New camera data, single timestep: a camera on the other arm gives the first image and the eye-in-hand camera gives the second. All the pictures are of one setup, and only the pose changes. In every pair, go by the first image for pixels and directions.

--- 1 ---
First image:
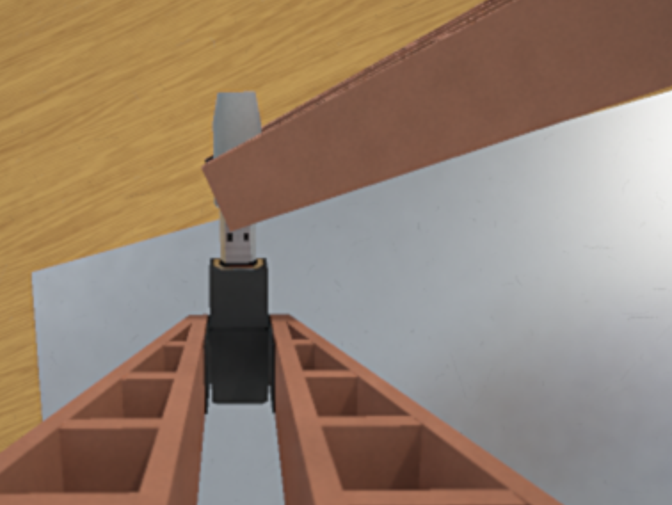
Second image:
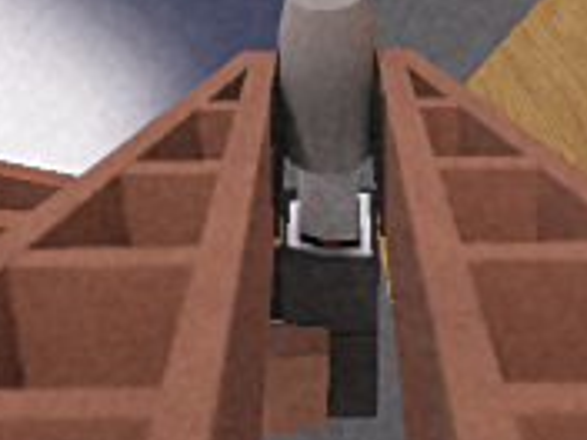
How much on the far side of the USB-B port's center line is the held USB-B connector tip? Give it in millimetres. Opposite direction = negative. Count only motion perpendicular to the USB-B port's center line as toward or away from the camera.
0.0
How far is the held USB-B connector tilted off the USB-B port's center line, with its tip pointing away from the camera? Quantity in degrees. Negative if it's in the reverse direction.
0.0
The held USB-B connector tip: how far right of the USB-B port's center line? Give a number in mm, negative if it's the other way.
0.0
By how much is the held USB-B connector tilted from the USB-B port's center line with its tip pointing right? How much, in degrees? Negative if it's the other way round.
0.0
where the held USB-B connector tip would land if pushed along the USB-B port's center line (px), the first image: (238, 263)
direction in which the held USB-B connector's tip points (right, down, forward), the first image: [0.01, 0.95, 0.30]
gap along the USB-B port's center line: 1.0 mm

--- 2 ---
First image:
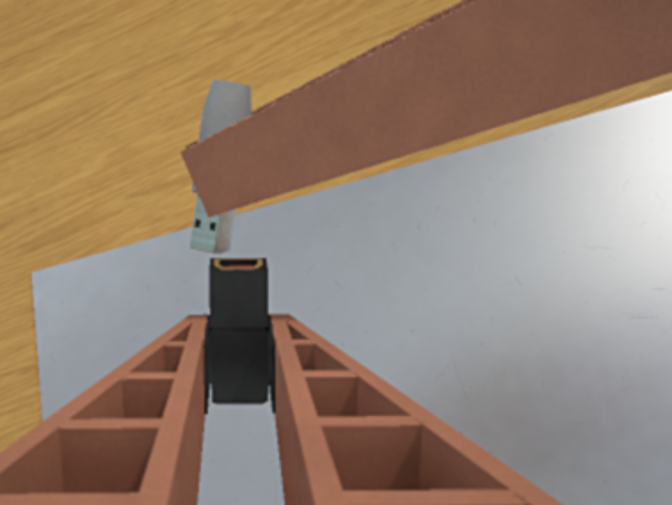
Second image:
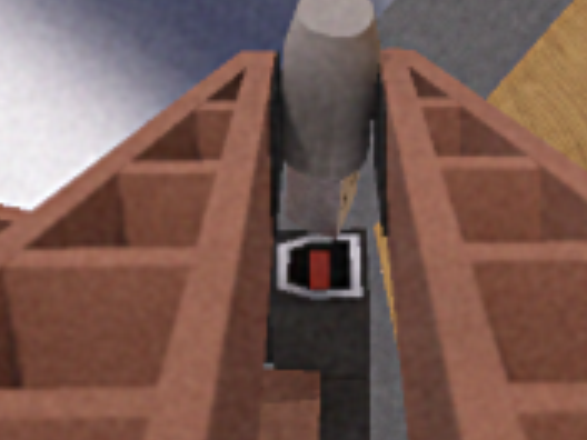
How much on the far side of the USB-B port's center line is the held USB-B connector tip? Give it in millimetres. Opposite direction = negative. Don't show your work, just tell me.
+0.2
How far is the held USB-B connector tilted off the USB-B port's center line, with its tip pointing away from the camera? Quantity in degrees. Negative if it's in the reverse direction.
-4.0
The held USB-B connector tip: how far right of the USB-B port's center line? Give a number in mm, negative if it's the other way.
-6.8
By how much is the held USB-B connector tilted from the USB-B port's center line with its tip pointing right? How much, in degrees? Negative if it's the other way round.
-9.6
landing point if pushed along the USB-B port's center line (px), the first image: (207, 264)
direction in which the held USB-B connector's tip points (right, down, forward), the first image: [-0.15, 0.96, 0.23]
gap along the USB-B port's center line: 3.3 mm
